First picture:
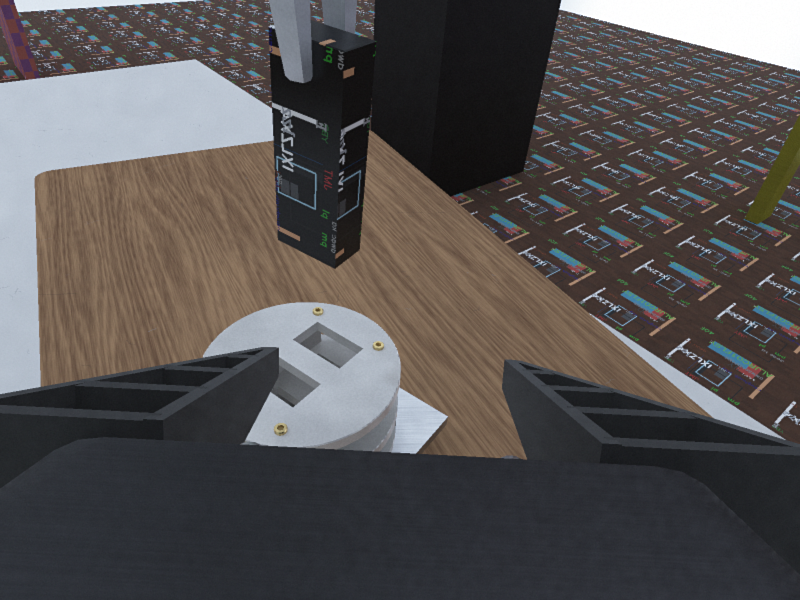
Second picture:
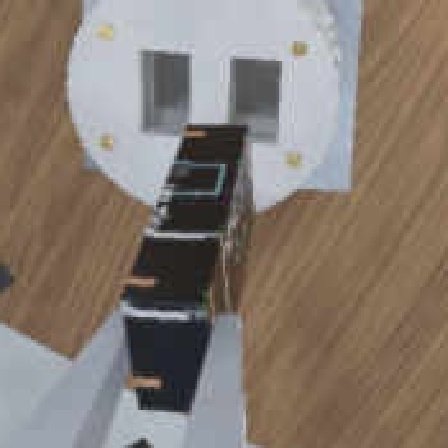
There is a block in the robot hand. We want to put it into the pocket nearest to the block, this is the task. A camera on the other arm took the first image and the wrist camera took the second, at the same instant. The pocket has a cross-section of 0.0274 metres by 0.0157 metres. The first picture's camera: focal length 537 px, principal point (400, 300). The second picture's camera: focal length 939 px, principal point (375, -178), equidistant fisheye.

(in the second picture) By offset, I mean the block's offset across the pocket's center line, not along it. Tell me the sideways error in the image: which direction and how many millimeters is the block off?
Left, 3.1 mm
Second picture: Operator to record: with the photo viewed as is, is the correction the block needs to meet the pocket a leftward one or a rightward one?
Rightward
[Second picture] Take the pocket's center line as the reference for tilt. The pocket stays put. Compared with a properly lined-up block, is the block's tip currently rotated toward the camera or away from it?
The tip is rotated 4.0° toward the camera.
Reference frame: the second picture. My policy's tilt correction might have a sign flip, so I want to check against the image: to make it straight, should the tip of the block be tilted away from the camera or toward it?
The tip should be tilted away from the camera.
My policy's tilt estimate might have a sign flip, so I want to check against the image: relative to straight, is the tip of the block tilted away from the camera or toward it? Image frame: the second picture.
The tip is tilted toward the camera.
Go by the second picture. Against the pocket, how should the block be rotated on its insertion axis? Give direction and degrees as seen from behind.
Clockwise 4.3°
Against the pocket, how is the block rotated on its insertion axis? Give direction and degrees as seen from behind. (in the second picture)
Anticlockwise 4.3°
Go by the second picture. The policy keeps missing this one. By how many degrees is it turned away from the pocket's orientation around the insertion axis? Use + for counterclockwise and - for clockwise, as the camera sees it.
4.3°
